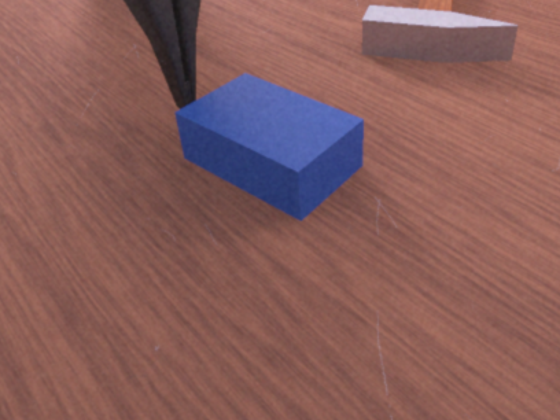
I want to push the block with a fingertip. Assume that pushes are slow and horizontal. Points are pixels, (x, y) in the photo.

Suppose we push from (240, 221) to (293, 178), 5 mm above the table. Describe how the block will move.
It slides, and turns counterclockwise by about 20° (seen from above).
